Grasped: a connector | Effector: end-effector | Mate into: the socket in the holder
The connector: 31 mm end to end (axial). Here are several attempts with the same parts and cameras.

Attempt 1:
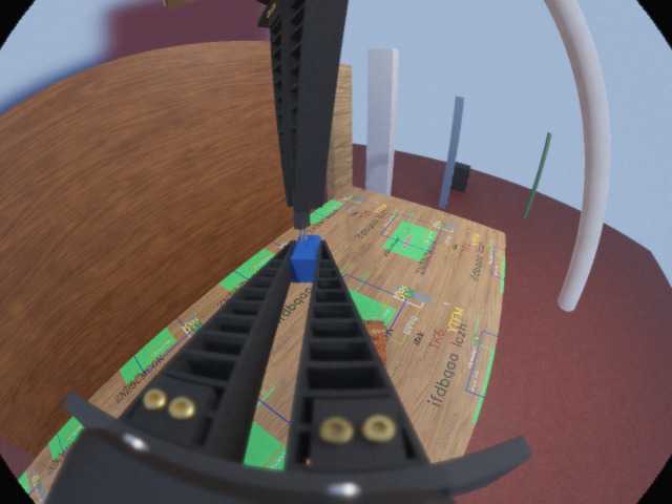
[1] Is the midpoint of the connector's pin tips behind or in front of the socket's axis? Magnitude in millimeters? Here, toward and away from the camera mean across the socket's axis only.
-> In front, 5.4 mm

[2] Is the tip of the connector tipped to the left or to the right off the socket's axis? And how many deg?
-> 0.0°
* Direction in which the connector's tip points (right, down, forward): [0.00, 0.91, 0.41]

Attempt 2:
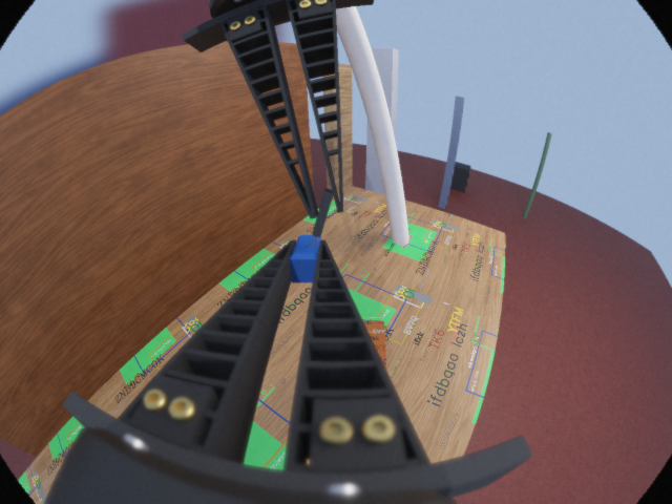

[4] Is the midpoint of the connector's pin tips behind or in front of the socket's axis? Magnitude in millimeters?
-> In front, 1.9 mm

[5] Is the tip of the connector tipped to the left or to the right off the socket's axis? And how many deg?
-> Left, 15.8°
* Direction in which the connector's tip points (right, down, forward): [-0.28, 0.83, 0.48]

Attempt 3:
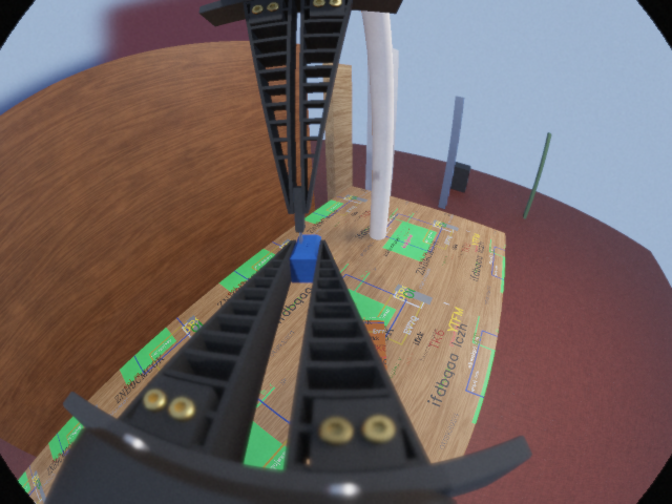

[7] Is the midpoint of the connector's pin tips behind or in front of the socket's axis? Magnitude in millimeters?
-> Behind, 4.0 mm

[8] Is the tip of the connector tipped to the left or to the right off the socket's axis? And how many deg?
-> 0.0°
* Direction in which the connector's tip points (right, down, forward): [0.00, 0.91, 0.41]

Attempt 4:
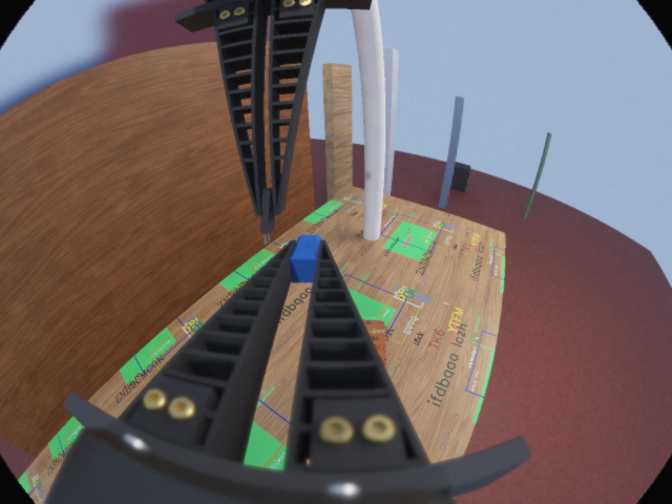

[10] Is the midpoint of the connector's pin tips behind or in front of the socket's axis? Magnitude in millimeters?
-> Behind, 6.7 mm

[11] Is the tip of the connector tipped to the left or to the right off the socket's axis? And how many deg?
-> Left, 9.0°
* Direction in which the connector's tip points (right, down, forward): [-0.16, 0.90, 0.41]

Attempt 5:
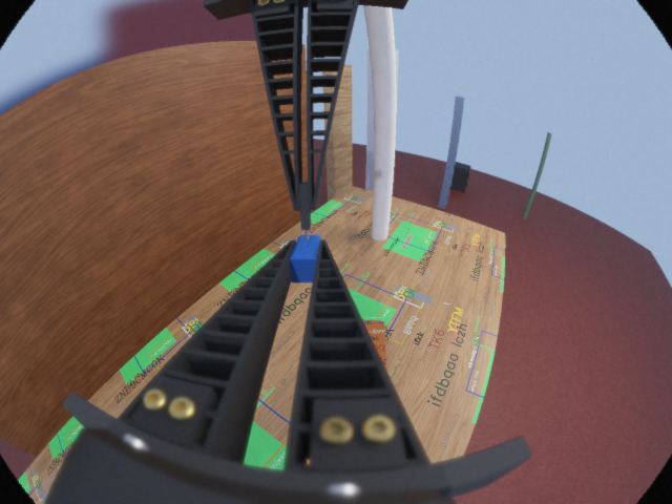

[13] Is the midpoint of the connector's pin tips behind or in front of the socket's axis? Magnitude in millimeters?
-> 0.0 mm

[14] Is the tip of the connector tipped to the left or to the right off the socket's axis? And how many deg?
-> 0.0°
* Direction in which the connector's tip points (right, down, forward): [0.00, 0.91, 0.41]

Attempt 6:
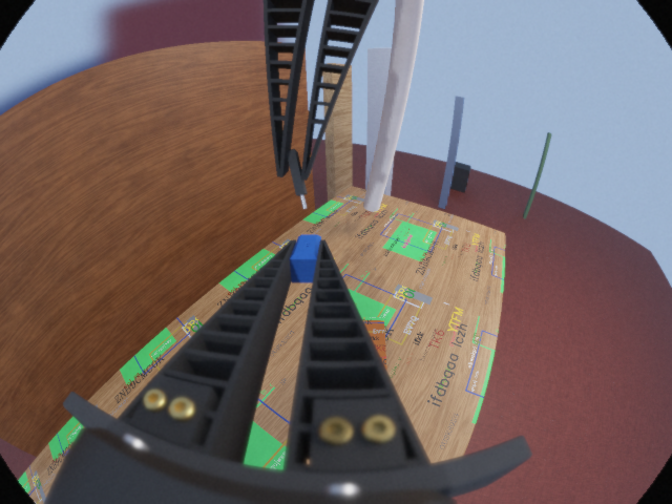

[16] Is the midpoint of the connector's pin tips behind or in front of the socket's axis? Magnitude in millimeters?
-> In front, 1.4 mm

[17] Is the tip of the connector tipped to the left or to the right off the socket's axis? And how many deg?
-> Right, 11.0°
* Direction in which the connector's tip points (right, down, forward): [0.22, 0.96, 0.18]

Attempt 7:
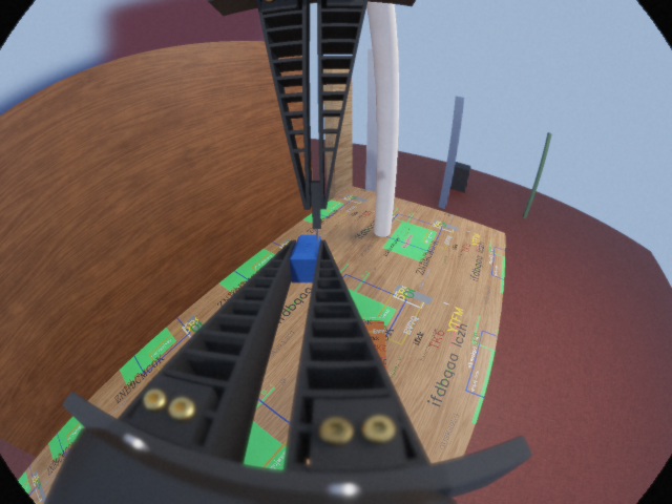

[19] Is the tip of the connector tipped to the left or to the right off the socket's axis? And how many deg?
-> Right, 0.7°
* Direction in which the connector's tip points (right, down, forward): [0.01, 0.90, 0.43]

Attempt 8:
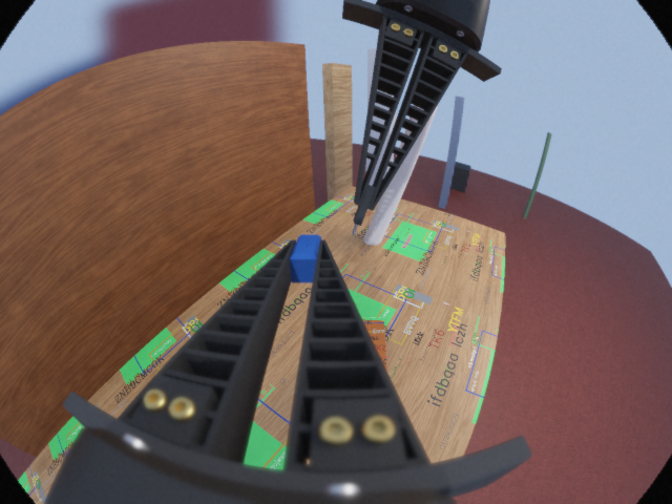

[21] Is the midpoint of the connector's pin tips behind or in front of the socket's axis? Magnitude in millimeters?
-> Behind, 14.7 mm

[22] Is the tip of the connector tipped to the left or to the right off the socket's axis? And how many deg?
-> Left, 19.2°
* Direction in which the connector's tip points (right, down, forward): [-0.33, 0.90, 0.30]
